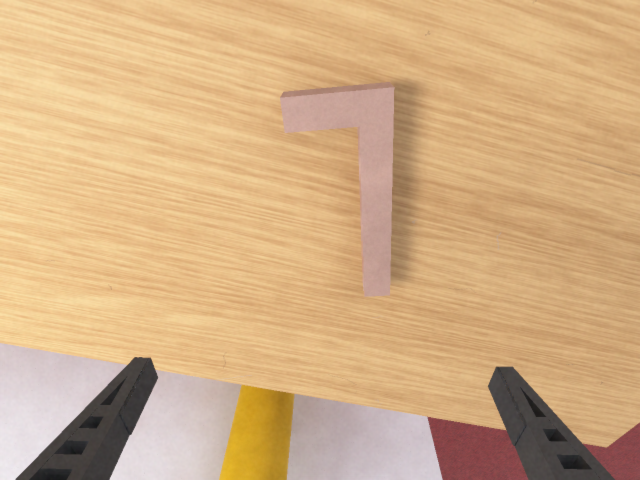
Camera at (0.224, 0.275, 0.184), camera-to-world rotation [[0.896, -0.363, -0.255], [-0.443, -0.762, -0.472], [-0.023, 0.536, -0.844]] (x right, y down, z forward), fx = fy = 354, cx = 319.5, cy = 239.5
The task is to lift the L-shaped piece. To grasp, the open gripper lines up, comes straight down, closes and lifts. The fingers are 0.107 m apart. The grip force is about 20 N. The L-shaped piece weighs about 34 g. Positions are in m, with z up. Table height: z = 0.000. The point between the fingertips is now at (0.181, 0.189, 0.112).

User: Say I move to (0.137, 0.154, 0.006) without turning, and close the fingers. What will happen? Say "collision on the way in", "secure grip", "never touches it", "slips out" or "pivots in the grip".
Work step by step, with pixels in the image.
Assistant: Open fingertips: (206, 281) and (371, 285)
Their height above the table: 0.006 m
Way in: a finger hits the L-shaped piece at (373, 296).
Answer: collision on the way in
